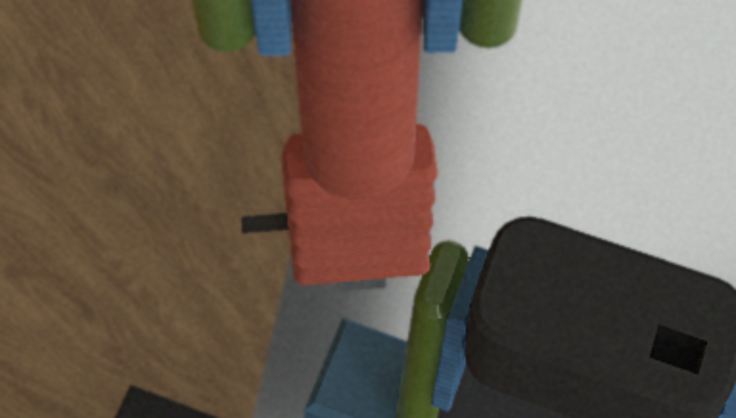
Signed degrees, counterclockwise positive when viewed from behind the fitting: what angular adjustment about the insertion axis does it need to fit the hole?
-25
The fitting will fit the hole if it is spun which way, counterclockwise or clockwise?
clockwise
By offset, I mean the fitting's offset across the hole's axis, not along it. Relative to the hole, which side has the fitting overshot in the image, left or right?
Left
